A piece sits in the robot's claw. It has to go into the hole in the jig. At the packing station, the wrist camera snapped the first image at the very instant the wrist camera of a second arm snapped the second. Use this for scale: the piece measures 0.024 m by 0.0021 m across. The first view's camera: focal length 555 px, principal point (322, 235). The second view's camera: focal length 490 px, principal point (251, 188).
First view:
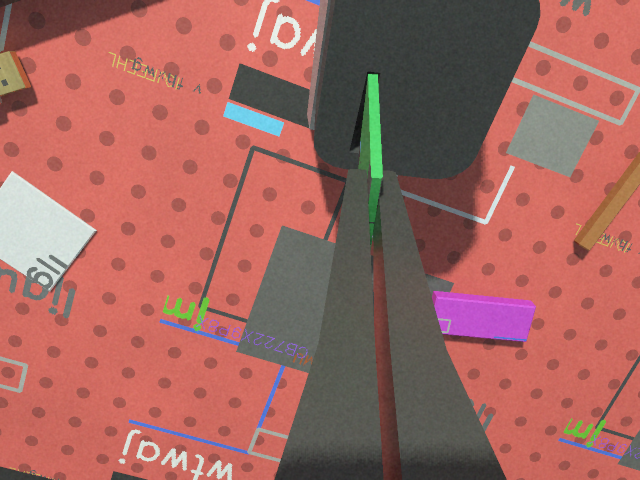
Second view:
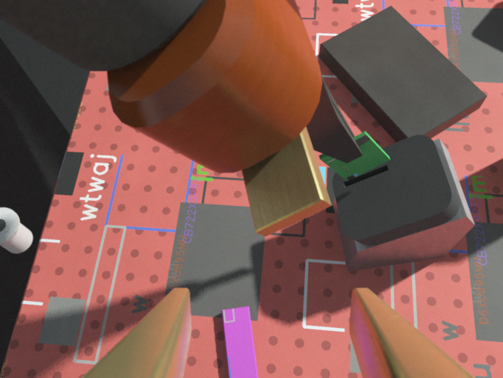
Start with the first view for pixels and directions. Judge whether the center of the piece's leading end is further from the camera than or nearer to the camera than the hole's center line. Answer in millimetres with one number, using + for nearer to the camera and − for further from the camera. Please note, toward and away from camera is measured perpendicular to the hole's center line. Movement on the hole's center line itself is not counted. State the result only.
+4.3
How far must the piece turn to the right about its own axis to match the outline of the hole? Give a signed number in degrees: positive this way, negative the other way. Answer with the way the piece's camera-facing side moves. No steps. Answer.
+5
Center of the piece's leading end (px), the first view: (367, 118)
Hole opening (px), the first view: (363, 115)
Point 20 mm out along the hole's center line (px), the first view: (365, 173)
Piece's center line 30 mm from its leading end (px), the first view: (369, 214)
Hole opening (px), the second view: (365, 176)
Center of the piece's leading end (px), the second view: (367, 169)
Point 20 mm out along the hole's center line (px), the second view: (349, 163)
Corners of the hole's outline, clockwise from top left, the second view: (343, 182), (387, 164), (388, 170), (344, 187)
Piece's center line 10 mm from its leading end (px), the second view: (360, 162)
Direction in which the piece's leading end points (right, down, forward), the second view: [0.55, 0.30, 0.77]
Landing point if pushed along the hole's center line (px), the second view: (372, 173)
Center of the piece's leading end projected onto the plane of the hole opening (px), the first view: (366, 101)
